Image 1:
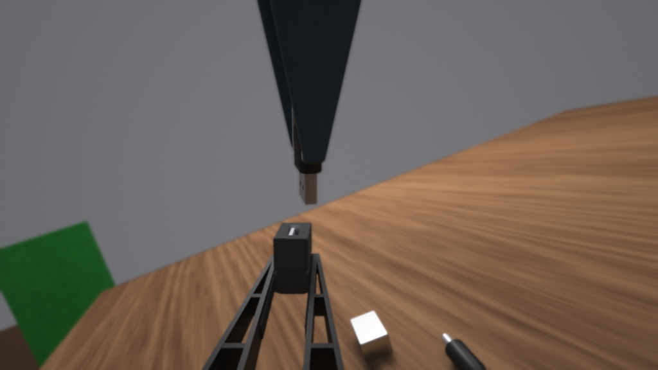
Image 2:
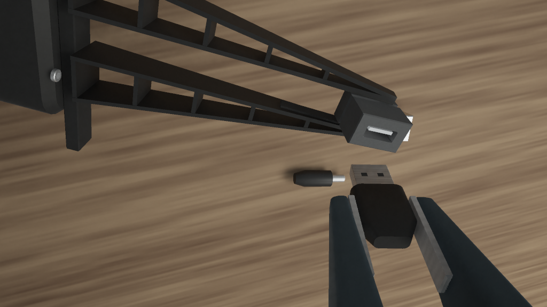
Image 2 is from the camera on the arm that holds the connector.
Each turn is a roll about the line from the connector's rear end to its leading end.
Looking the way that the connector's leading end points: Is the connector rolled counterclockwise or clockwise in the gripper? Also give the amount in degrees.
0°

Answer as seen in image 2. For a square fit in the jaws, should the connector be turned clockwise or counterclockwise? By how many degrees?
0°
